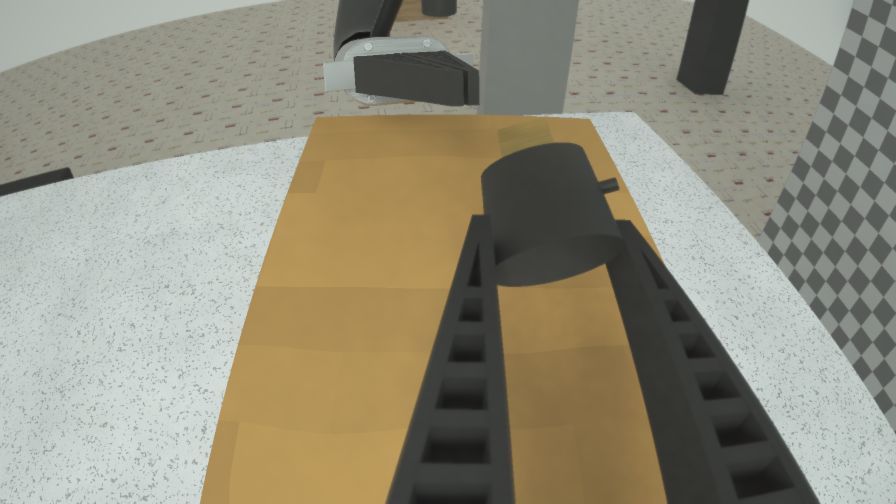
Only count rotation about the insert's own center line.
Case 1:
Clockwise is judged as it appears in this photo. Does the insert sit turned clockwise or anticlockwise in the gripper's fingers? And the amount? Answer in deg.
21.4 degrees anticlockwise
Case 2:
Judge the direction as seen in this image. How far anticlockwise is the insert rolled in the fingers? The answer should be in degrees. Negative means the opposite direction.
21.4
